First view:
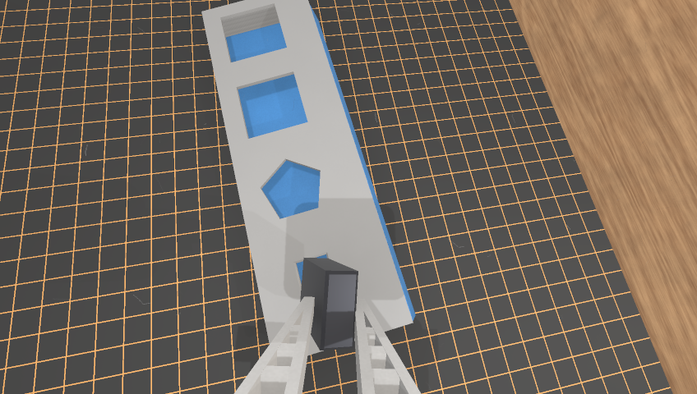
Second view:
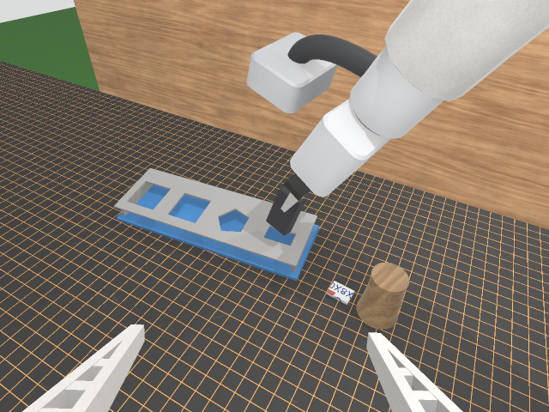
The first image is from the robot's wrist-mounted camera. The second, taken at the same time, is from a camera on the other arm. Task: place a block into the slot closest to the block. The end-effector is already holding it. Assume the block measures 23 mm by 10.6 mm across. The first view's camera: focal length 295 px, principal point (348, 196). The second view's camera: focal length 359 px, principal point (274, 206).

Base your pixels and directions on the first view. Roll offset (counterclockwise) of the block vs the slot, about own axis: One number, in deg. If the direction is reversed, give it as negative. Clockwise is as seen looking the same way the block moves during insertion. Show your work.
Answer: Across its tip, its midline runs from (311, 311) to (315, 259)
Matched to the slot, that would run from (319, 309) to (307, 261)
So it's rolled about 19° clockwise
Answer: -19
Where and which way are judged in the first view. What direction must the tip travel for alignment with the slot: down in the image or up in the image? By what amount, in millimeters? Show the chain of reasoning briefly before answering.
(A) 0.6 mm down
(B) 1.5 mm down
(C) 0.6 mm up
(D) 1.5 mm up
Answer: Tip at (313, 285), slot at (318, 287)
Gap along the axis ≈ 11.4 mm
Pushed straight in, it lands at (317, 284)
Its miss has a component of 3.4 px up in the image
Scale that way ≈ 2.28 px/mm
Offset = 3.4 / 2.28 = 1.5 mm
Answer: B
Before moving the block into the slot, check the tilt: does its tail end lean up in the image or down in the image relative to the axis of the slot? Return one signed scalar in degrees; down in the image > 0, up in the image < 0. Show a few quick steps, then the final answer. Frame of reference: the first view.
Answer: Tip at (313, 285)
30 mm back along its center line: (333, 303)
If it were straight, that would be at (299, 289)
The difference has a component of 14.9 px down in the image
At about 3.24 px/mm, that's 14.9 / 3.24 = 4.6 mm
Its tail end leans asin(4.6 / 30) = 9° that way, so its tip points up in the image
Answer: +9
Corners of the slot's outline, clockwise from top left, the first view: (295, 263), (325, 254), (341, 313), (309, 323)
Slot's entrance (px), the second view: (279, 235)
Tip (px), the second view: (277, 227)
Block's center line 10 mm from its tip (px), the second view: (281, 219)
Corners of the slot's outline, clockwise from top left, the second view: (269, 225), (295, 233), (290, 245), (263, 236)
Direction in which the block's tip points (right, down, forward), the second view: [-0.33, 0.76, 0.56]
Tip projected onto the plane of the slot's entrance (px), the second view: (278, 234)
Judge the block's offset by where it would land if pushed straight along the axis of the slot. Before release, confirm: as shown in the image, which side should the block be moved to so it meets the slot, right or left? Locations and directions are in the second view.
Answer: Right
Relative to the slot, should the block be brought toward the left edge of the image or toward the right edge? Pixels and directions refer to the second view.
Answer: It should be brought toward the right edge.
